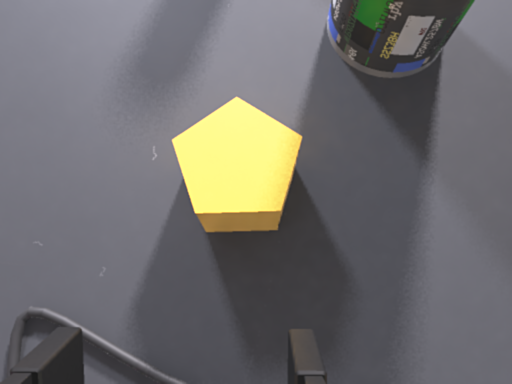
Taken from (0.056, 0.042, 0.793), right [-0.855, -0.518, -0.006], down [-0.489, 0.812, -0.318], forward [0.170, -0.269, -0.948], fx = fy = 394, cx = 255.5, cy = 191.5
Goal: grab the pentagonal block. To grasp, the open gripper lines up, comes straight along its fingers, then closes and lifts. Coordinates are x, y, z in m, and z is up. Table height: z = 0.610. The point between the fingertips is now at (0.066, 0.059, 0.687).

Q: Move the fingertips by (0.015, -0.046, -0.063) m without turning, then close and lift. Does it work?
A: Yes

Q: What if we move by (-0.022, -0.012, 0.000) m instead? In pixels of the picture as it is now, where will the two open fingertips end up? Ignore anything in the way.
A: (188, 369) and (392, 371)

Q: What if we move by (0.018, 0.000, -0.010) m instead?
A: (49, 325) and (229, 327)

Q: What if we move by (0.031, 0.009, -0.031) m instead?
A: (31, 326) and (183, 328)
